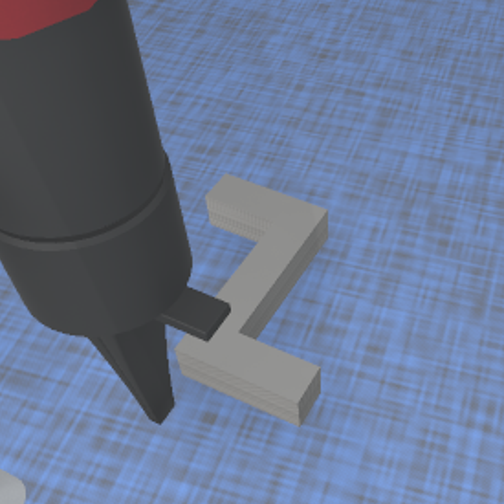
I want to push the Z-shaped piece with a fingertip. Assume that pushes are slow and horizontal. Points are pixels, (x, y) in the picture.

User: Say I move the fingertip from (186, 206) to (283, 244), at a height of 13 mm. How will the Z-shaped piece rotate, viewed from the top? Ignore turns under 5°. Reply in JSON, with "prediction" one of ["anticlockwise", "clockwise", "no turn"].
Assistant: {"prediction": "clockwise"}
